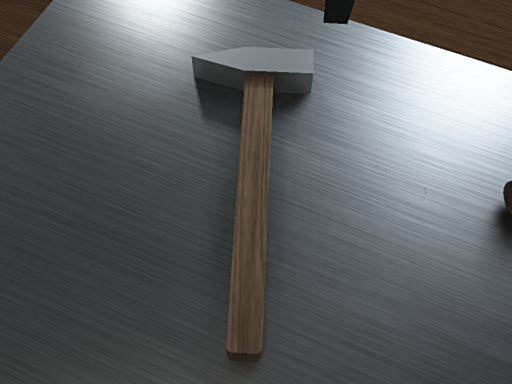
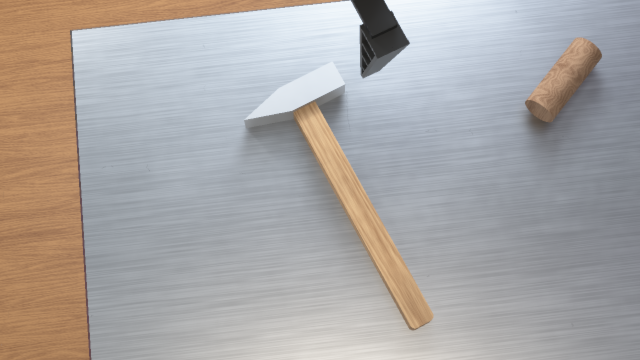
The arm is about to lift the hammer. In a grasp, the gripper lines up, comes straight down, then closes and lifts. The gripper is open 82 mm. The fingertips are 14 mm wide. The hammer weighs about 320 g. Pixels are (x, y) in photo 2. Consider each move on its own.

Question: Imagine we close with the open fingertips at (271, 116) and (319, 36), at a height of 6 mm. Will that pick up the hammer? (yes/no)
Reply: no

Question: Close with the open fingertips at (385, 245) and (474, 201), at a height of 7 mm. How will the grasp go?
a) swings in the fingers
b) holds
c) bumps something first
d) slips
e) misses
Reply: c

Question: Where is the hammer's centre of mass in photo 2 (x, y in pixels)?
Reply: (309, 111)
